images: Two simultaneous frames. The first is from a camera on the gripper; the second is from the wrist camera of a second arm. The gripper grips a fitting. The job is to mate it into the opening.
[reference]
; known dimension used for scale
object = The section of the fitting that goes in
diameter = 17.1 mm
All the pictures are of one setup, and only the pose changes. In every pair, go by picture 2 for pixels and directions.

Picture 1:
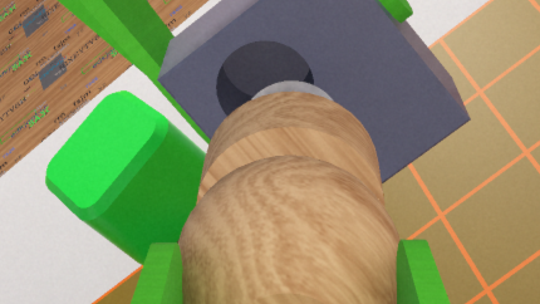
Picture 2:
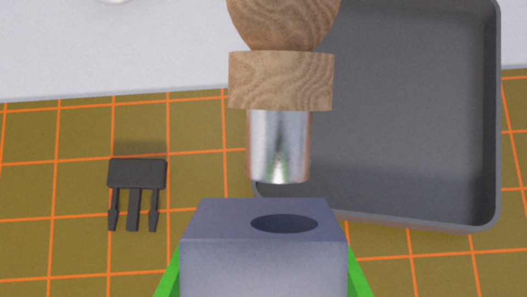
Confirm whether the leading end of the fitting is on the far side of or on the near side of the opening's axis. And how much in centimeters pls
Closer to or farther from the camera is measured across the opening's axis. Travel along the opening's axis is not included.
0.5 cm to the far side
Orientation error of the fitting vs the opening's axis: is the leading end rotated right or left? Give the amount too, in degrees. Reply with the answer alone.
2 deg left
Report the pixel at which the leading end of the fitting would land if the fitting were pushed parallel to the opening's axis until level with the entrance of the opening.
[277, 217]
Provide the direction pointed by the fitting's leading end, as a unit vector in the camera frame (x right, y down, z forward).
[-0.03, 0.99, 0.13]

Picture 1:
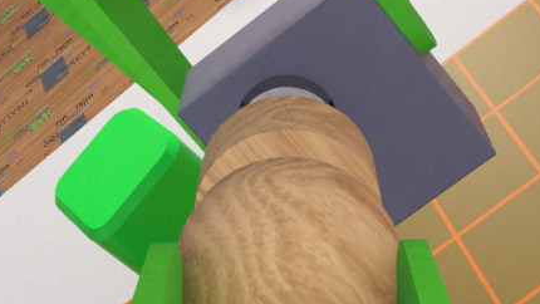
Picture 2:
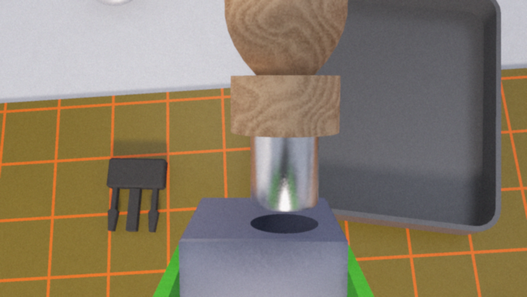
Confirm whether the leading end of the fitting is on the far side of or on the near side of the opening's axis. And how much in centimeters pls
0.0 cm
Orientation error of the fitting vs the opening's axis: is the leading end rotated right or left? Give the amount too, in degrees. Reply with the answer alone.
0 deg
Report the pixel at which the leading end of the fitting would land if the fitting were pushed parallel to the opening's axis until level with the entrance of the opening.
[284, 223]
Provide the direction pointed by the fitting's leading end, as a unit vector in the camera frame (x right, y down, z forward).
[0.00, 0.99, 0.14]

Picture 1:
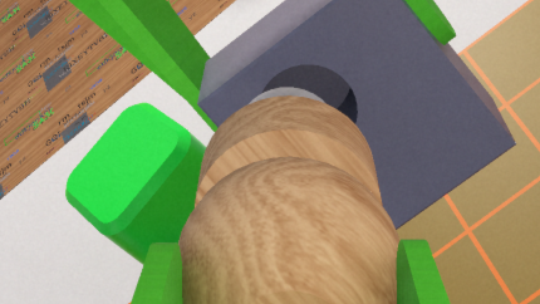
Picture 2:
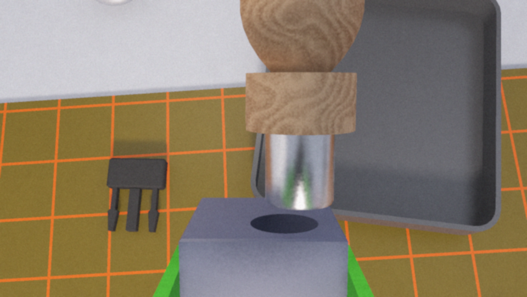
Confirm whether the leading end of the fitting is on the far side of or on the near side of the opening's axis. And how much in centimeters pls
0.1 cm to the near side
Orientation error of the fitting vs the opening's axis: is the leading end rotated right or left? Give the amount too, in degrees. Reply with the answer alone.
0 deg
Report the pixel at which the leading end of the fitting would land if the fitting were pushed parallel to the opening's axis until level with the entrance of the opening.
[299, 224]
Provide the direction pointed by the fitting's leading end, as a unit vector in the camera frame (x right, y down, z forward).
[0.00, 0.99, 0.14]

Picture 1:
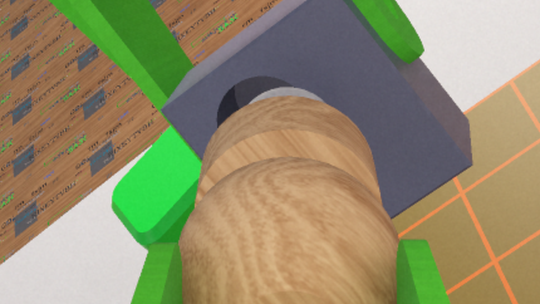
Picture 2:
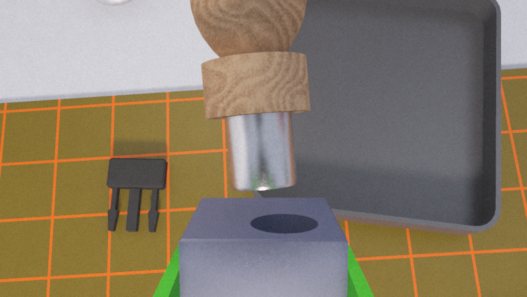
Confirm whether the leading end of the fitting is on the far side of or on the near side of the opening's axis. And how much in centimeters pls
0.2 cm to the far side
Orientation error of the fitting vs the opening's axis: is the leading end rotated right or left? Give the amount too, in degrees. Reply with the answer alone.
5 deg right
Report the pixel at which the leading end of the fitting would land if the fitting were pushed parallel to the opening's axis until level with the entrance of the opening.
[264, 220]
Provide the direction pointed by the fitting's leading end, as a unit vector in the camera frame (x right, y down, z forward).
[0.09, 1.00, 0.03]
